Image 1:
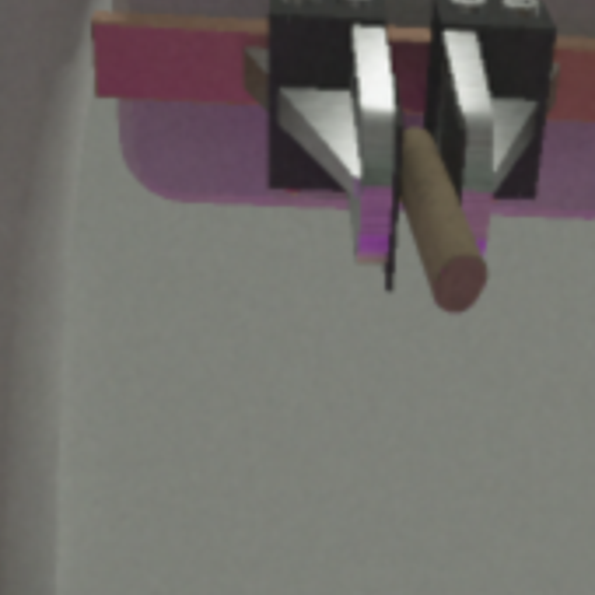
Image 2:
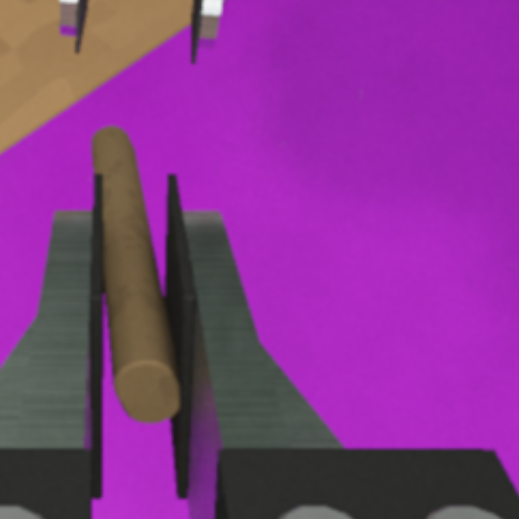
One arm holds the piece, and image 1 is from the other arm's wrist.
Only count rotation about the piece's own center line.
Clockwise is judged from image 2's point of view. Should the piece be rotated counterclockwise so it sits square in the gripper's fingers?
No
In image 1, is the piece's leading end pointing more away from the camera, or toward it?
Toward
